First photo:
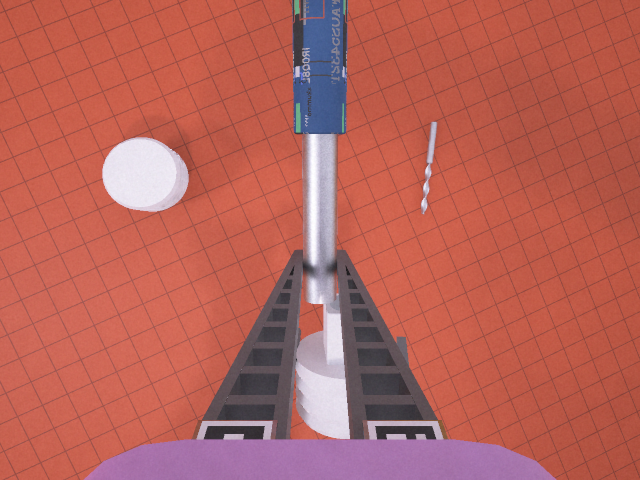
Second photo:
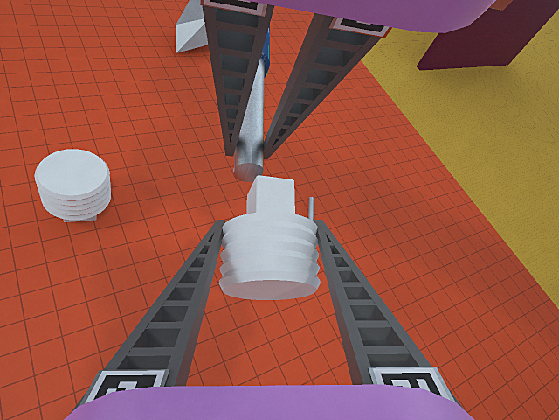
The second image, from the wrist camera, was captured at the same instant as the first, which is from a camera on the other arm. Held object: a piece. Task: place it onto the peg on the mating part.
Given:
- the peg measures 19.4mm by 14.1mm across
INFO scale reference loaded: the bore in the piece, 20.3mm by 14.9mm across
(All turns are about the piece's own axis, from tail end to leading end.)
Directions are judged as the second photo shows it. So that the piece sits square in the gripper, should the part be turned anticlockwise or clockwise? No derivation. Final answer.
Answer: Anticlockwise
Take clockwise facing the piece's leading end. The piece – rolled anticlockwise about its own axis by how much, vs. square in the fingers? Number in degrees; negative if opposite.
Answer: +15
